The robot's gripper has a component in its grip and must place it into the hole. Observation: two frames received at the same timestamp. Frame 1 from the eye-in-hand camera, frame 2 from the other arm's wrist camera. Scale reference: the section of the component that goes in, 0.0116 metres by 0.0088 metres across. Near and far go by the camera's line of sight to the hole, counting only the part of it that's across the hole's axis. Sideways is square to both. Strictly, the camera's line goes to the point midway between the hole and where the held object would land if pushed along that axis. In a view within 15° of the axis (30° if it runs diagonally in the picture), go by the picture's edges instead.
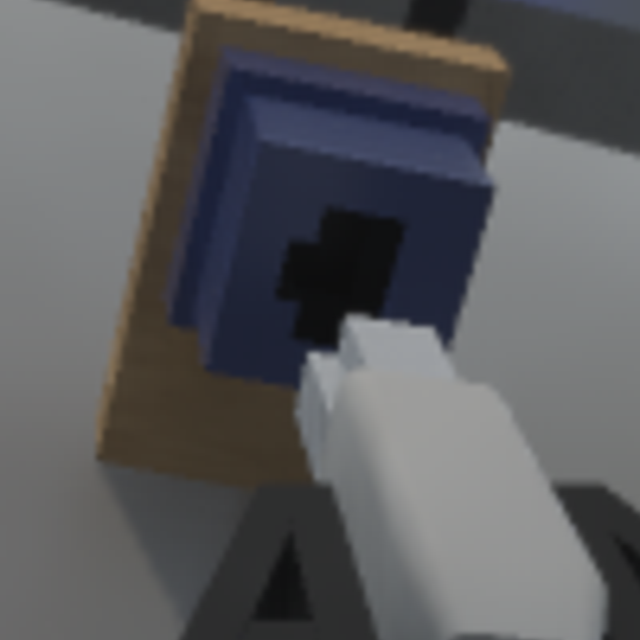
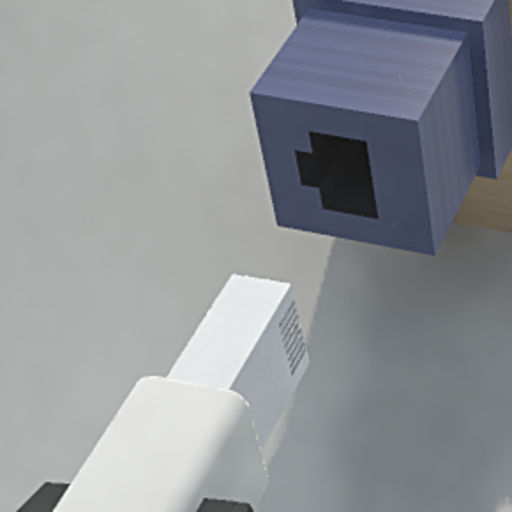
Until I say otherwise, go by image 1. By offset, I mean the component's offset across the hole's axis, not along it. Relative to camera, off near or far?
Far

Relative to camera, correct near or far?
Near

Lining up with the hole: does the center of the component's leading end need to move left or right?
right

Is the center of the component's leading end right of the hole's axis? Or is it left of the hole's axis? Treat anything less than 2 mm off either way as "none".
none

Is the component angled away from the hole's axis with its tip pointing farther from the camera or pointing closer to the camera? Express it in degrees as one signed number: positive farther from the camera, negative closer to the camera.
1

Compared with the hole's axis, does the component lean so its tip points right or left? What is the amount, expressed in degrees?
left, 1 degree

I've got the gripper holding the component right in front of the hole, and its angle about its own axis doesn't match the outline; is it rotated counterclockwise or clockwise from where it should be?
It's rotated 2° counterclockwise from where it should be.

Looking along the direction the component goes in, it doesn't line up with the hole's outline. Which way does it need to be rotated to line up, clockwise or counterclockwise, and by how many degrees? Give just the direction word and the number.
clockwise 2

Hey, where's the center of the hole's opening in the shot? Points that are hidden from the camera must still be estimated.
(348, 281)

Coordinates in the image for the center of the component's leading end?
(372, 392)

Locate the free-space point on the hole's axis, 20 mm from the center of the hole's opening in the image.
(380, 365)

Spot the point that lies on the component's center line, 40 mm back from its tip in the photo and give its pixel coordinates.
(467, 631)

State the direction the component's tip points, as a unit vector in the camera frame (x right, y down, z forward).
[-0.01, -0.38, 0.93]

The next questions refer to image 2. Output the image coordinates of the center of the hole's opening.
(344, 175)

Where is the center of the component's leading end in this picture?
(272, 317)

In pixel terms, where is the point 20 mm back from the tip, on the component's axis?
(182, 470)

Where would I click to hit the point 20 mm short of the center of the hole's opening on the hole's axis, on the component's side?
(267, 304)

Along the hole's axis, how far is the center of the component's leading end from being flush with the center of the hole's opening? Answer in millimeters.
19.7 mm

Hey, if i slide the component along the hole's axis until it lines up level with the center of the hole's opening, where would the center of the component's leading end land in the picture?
(346, 190)

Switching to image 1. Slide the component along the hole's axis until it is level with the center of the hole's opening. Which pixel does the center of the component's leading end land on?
(341, 306)

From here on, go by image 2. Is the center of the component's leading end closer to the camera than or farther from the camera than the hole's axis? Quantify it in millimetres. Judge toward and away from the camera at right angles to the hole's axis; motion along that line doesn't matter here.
farther, 2.0 mm
